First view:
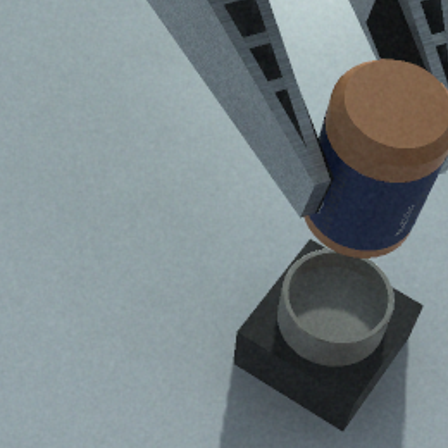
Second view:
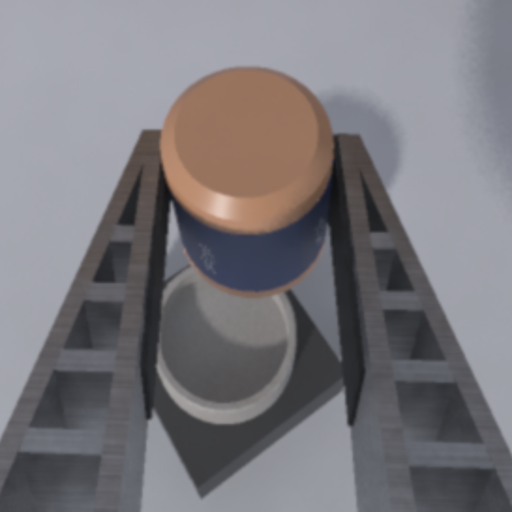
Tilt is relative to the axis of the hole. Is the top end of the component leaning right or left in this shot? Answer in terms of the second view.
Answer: Left.

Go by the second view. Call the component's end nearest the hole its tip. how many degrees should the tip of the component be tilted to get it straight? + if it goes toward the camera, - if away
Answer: -2°

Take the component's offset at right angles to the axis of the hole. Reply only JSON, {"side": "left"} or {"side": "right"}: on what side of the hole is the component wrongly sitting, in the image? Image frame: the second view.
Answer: {"side": "right"}

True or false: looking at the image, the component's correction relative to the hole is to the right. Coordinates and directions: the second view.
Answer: False

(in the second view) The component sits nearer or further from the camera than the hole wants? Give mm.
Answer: Further, 4.7 mm.

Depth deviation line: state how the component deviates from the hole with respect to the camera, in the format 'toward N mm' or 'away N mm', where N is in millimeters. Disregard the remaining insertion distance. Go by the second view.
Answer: away 4.7 mm
